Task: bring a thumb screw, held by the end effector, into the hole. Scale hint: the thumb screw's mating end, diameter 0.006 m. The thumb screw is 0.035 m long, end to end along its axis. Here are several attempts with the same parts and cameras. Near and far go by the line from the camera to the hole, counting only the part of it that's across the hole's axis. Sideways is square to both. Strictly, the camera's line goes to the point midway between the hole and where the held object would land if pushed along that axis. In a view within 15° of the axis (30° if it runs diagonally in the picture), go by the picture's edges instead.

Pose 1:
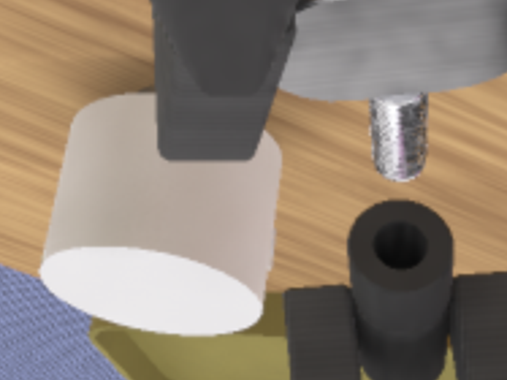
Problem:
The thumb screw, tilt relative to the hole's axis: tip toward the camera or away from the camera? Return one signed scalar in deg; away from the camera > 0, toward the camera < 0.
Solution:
0

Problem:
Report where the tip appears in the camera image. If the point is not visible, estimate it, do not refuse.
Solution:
(399, 158)

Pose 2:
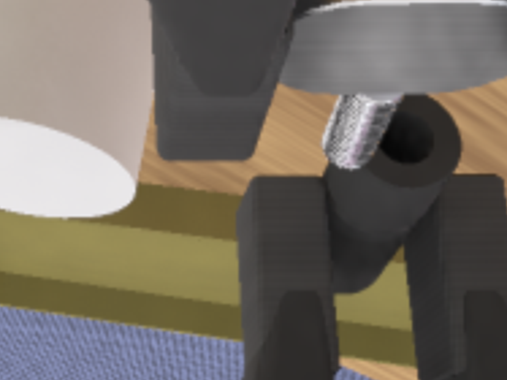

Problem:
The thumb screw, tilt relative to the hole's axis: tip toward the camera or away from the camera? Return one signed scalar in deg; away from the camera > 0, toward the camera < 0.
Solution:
0

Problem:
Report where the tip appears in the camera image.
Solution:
(347, 145)

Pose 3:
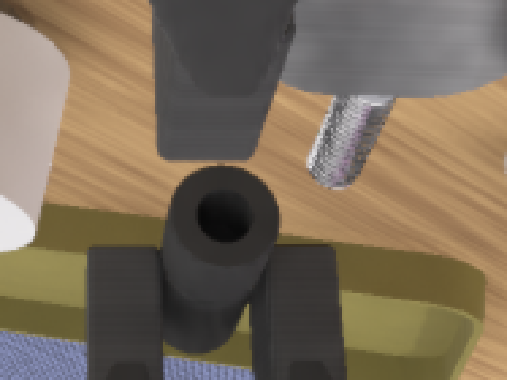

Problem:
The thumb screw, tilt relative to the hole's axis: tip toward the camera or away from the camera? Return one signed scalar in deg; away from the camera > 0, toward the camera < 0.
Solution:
-9

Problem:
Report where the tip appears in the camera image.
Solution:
(332, 167)

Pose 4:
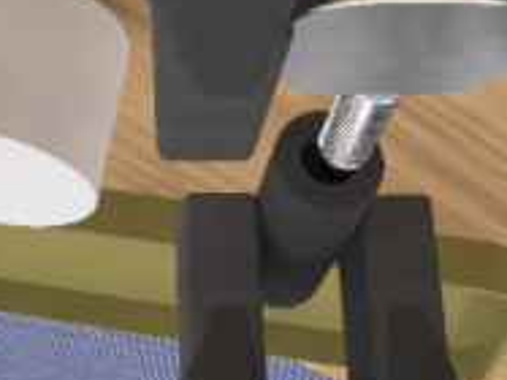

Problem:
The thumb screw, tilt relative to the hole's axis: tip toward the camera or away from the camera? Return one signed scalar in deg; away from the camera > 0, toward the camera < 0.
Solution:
0

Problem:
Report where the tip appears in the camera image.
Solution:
(344, 145)

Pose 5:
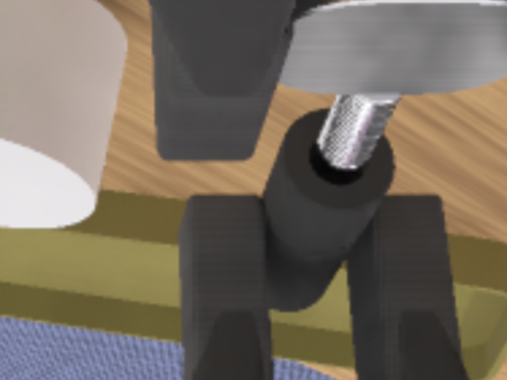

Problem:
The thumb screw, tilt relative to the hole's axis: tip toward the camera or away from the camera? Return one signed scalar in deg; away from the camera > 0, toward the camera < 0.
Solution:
0

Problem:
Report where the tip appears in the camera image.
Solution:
(344, 145)

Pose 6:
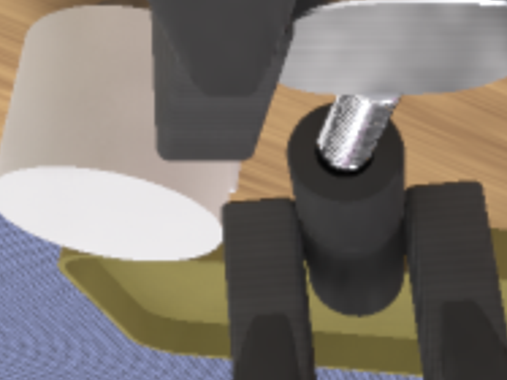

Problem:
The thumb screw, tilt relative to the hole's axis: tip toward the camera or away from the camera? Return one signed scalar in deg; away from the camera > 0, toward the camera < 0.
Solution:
2

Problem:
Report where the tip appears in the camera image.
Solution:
(344, 145)

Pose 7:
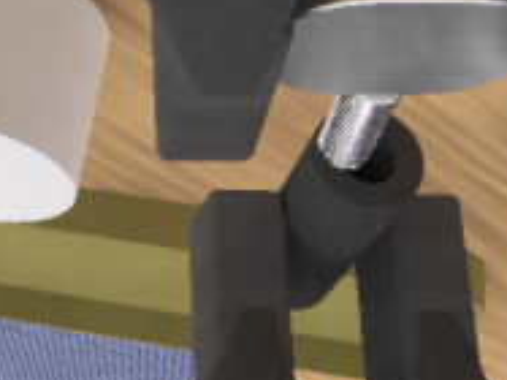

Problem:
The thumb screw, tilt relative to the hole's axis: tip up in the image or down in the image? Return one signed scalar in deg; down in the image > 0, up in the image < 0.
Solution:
0

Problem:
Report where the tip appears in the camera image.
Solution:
(344, 145)

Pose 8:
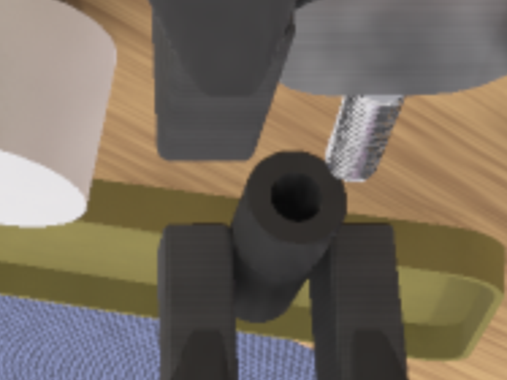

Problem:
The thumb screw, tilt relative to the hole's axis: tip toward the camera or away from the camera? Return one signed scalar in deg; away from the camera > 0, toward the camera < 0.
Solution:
-5

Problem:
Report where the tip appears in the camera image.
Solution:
(351, 159)
